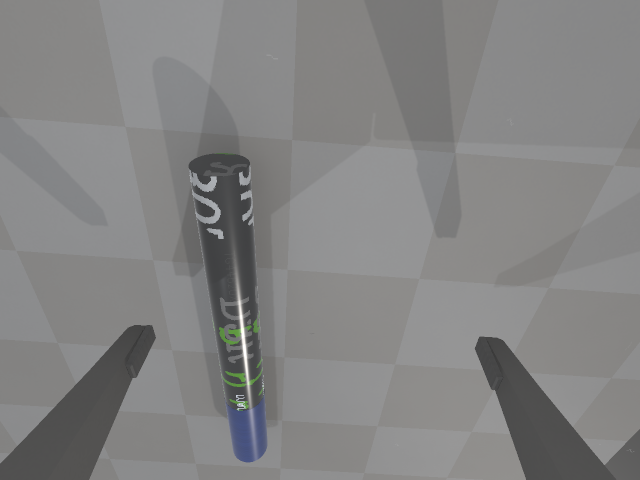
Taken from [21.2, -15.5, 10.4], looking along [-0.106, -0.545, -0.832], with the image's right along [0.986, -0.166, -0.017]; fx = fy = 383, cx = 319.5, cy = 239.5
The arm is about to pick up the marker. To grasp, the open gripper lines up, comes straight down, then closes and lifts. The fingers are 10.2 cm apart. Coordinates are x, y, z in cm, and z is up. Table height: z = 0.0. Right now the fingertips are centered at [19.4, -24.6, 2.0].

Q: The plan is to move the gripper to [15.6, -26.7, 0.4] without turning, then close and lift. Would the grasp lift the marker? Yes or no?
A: Yes

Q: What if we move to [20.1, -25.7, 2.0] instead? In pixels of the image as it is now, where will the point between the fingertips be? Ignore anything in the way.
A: [342, 356]
